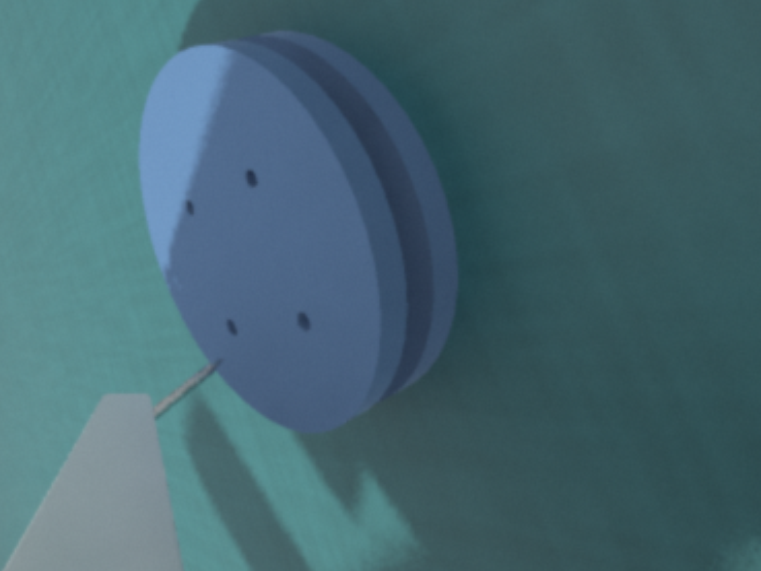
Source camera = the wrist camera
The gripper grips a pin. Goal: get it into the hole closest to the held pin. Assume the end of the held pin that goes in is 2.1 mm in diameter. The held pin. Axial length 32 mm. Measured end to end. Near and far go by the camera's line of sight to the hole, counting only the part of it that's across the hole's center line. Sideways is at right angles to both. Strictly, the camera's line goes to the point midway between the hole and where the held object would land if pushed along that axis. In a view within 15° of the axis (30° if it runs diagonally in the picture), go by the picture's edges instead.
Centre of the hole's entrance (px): [231, 327]
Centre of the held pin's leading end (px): [223, 358]
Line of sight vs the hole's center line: 63 deg
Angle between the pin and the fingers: 61 deg
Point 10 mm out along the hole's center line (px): [186, 347]
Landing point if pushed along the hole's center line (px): [229, 355]
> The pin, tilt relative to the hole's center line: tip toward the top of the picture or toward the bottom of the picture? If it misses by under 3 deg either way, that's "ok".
Up
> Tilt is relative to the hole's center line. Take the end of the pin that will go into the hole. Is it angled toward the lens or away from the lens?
Toward the lens
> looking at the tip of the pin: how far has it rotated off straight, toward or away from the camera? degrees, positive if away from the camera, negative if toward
-16°
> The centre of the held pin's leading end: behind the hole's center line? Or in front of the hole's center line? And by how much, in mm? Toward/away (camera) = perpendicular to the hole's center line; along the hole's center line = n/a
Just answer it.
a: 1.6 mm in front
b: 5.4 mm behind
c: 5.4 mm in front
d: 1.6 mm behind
b
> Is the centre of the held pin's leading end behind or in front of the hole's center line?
Behind
